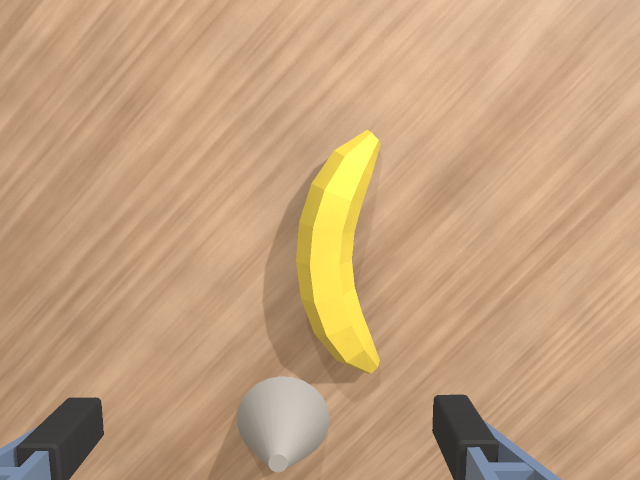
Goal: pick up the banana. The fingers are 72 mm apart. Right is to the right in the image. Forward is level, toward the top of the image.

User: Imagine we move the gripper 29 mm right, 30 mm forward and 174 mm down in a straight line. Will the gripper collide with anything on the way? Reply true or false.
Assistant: false
